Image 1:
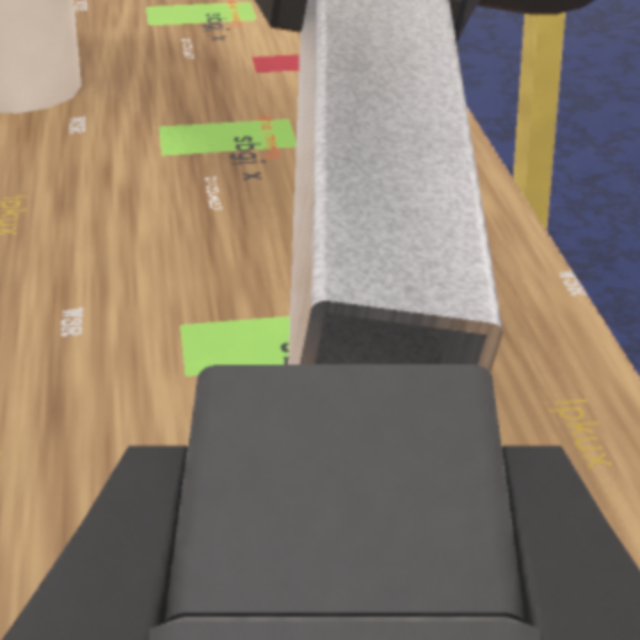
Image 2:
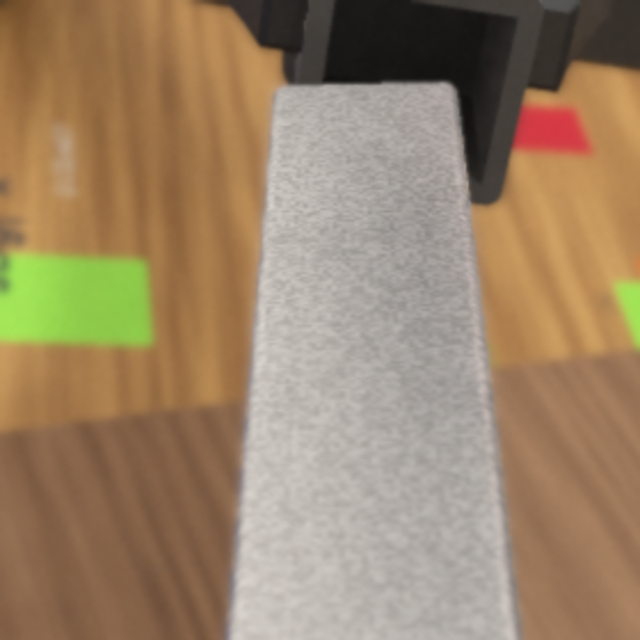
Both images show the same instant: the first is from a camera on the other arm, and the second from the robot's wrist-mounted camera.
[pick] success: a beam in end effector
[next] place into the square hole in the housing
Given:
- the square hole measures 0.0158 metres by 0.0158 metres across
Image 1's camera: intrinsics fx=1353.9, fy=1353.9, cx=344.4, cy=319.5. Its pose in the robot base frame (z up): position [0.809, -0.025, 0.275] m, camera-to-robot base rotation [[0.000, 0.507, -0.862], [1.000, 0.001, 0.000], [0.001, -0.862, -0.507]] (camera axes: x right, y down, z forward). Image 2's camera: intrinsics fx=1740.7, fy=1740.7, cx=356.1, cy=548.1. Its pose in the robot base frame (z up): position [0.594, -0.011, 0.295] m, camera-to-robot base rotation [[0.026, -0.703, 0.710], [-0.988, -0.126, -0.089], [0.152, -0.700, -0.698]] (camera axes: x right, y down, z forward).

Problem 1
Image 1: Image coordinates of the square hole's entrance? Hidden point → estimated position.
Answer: (344, 472)

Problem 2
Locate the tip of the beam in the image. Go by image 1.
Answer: (391, 385)

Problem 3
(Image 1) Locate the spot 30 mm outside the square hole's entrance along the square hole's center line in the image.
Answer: (344, 233)

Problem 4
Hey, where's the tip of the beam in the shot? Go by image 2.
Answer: (365, 170)

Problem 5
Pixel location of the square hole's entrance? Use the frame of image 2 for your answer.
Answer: (411, 90)

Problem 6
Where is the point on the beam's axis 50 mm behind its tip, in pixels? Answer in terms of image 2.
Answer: (372, 531)

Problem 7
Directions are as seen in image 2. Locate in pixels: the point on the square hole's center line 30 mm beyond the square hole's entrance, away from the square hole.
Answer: (419, 250)

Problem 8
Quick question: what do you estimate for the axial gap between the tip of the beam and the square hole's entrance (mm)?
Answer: 12 mm

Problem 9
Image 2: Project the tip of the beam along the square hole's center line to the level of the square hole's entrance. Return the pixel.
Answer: (366, 110)

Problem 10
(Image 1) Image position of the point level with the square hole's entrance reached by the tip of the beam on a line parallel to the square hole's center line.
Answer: (395, 496)

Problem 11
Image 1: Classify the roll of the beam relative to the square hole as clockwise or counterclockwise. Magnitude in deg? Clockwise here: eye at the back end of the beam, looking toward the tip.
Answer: counterclockwise, 10 deg

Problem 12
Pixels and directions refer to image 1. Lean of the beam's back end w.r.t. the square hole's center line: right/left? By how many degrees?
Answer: left, 1 deg

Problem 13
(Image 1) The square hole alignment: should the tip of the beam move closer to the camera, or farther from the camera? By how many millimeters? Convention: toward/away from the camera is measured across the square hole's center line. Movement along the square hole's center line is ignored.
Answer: closer, 3 mm

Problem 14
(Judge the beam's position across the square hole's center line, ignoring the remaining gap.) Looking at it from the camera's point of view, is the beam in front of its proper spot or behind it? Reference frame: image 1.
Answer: behind

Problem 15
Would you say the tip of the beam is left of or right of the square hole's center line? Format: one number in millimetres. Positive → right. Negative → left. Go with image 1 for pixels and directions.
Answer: 4

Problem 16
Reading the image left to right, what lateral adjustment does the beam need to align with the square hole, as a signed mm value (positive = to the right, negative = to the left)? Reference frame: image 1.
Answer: -4 mm

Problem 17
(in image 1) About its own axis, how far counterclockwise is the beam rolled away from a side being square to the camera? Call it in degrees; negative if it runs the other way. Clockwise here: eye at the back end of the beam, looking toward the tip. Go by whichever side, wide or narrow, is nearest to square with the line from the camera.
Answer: 14

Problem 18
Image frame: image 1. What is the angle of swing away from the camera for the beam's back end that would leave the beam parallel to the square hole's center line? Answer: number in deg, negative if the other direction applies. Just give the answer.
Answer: 0
